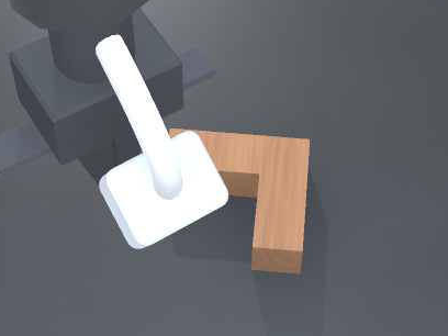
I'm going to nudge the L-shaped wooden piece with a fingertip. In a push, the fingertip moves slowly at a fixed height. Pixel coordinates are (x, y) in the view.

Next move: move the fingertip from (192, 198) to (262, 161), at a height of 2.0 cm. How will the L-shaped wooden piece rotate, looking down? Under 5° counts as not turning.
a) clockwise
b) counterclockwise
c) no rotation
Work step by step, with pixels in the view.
In the view, it goes mostly right.
The center of mass is at (252, 186). Projected to the push's height, it's at (252, 179).
The push's line passes above the center of mass.
Pushing right, above the center of mass, turns it clockwise.
Answer: a
